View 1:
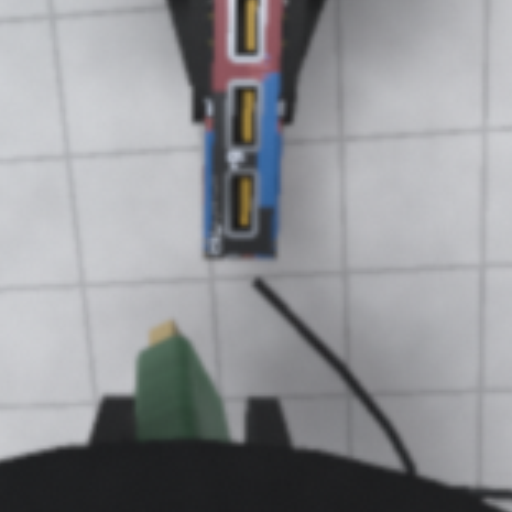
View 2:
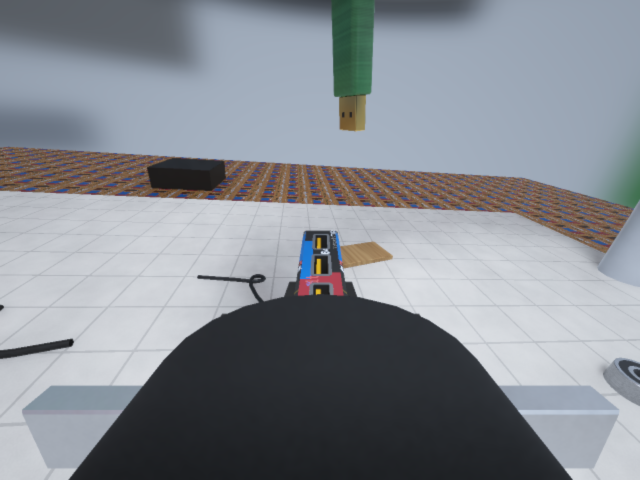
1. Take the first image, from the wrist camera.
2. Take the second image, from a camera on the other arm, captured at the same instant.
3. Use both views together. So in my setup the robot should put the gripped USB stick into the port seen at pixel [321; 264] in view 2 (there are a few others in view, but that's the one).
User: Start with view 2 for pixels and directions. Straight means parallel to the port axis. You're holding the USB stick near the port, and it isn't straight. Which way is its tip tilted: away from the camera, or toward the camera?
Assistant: away
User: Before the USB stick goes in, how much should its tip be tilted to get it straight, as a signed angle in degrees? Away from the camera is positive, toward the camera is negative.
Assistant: -2°
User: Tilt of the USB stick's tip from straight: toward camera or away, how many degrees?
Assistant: Away, 2°
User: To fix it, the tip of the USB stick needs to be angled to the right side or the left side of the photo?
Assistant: It needs to be angled to the left side.
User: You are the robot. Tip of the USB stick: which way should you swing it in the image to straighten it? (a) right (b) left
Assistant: b
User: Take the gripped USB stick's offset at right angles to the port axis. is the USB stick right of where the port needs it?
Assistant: yes
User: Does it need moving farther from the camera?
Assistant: No.
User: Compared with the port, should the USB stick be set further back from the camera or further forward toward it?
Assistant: Further forward
